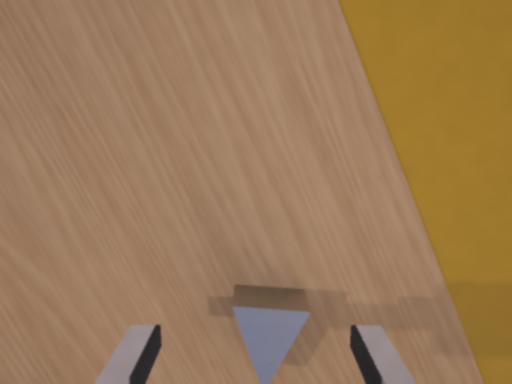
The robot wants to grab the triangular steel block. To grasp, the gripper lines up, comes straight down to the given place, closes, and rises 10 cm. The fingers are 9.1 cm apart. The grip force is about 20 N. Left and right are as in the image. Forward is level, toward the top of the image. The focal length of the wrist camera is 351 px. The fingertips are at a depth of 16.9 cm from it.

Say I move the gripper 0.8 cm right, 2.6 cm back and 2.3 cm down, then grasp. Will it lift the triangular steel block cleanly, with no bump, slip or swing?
Yes.

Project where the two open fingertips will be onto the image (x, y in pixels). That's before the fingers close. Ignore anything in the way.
[189, 353] and [351, 353]

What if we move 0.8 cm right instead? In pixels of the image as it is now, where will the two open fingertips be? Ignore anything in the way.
[177, 334] and [365, 335]

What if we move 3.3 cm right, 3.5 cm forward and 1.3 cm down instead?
[230, 257] and [412, 257]

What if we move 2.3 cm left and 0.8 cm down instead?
[120, 326] and [301, 326]
